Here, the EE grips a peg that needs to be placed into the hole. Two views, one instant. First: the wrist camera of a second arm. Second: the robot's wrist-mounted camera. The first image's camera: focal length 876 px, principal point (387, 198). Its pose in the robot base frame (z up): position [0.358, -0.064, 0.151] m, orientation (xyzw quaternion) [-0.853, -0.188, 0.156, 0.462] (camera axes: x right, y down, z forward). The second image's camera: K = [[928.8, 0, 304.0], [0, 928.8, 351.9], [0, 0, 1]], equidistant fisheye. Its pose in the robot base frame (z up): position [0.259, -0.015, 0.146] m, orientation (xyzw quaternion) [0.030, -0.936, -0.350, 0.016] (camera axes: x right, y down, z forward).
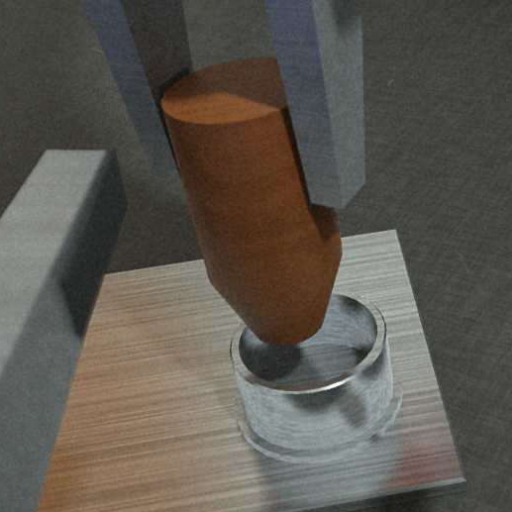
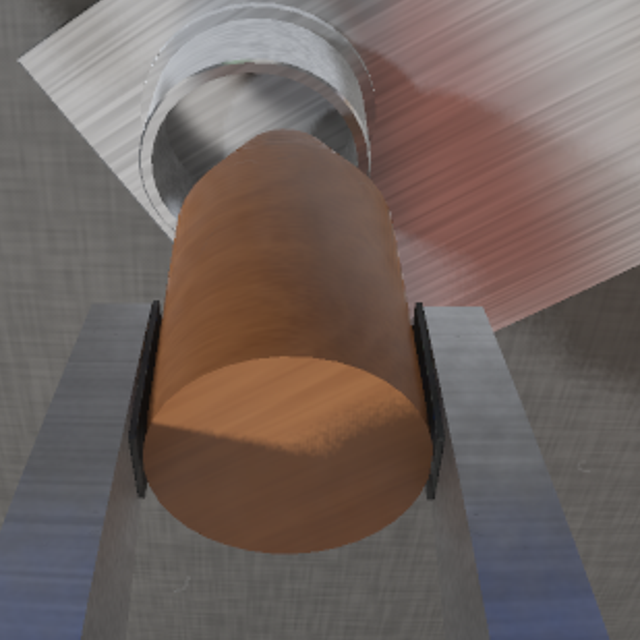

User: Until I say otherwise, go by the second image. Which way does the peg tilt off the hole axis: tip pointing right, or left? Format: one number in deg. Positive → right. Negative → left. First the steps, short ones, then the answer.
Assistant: Tip at (283, 176)
50 mm back along its center line: (287, 412)
If it were straight, that would be at (280, 414)
The difference has a component of 6.9 px right
At about 9.4 px/mm, that's 6.9 / 9.4 = 0.7 mm
Its tail end leans asin(0.7 / 50) = 1° that way, so its tip points left
Answer: -1

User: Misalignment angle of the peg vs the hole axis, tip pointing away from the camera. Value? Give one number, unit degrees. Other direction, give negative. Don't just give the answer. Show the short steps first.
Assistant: Tip at (283, 176)
50 mm back along its center line: (287, 412)
If it were straight, that would be at (280, 414)
The difference has a component of 2.6 px closer to the camera
At about 6.68 px/mm, that's 2.6 / 6.68 = 0.4 mm
Its tail end leans asin(0.4 / 50) = 0° that way
Answer: 0
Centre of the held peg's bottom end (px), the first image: (288, 321)
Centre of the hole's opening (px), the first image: (308, 335)
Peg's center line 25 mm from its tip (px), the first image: (268, 230)
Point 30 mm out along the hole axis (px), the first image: (287, 225)
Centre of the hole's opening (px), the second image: (254, 167)
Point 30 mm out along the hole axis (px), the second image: (246, 285)
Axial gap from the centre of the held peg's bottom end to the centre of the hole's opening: 2.9 mm
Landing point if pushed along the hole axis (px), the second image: (284, 167)
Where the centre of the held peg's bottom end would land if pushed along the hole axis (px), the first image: (290, 331)
